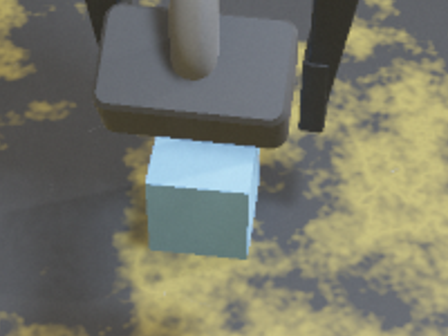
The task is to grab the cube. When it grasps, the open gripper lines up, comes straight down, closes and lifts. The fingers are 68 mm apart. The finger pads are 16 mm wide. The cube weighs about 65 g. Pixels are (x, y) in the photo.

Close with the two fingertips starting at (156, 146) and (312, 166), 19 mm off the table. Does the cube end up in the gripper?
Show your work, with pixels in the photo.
Way in: clear.
The fingers overlap it by 23 mm from their tips.
Width at the pads: 41 mm
Once gripped, the pads press on it head-on.
Weight: about 65 g
Center of mass: (204, 185), 19 mm horizontally from the middle of where it's gripped
The pads can hold that.
Answer: Yes
